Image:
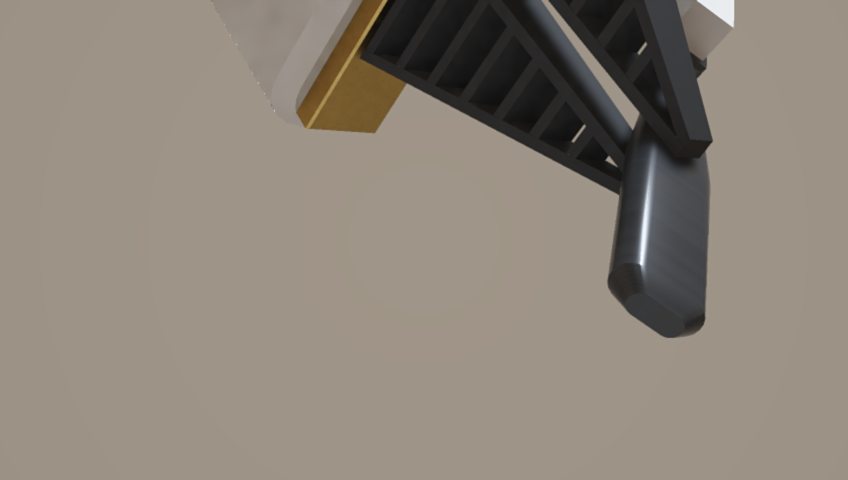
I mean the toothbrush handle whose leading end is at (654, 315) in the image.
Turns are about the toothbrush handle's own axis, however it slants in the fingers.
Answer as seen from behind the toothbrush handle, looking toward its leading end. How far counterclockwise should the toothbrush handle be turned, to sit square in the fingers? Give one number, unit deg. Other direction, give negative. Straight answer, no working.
-5

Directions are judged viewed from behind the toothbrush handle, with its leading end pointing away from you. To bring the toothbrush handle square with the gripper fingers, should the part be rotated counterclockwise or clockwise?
clockwise
